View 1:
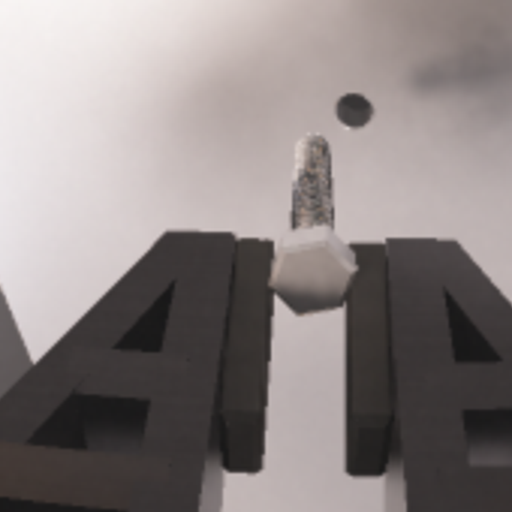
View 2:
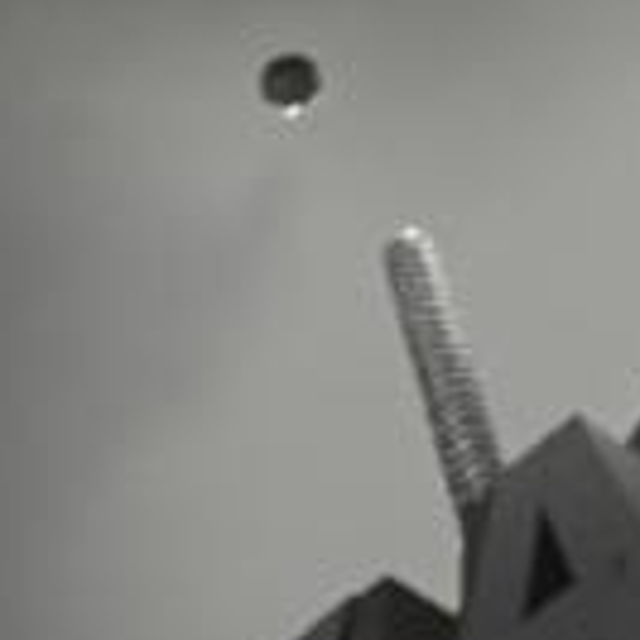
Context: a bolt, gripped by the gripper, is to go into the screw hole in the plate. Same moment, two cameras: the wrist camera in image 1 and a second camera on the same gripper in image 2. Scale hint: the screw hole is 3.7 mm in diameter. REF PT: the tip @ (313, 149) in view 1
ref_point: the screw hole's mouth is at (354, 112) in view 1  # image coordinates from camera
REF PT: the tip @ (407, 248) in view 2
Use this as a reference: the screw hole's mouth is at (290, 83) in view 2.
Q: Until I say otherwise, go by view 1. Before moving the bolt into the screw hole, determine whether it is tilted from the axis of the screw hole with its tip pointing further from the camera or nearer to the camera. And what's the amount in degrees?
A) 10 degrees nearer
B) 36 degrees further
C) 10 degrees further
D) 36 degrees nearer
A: C
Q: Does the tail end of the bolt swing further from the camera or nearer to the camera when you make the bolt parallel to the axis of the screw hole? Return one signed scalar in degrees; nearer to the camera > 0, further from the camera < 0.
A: -10
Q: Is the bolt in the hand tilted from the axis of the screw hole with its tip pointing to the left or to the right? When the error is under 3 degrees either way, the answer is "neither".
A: left
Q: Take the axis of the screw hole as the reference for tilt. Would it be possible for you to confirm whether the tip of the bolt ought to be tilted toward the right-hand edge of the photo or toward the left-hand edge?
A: It ought to be tilted toward the right-hand edge.
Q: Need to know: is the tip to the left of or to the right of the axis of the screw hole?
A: left
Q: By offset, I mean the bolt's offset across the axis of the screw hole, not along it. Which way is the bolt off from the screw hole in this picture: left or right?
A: left
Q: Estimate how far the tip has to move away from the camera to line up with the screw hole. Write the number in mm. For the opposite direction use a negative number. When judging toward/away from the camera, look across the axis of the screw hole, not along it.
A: 3.3
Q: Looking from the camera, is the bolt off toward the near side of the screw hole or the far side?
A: Near side
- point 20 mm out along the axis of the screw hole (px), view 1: (331, 212)
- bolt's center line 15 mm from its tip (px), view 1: (312, 215)
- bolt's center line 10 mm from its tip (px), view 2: (453, 400)
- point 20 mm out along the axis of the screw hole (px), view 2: (333, 284)
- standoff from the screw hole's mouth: 16.5 mm
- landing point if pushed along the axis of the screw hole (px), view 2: (361, 89)
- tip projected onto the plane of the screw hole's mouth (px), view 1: (334, 75)
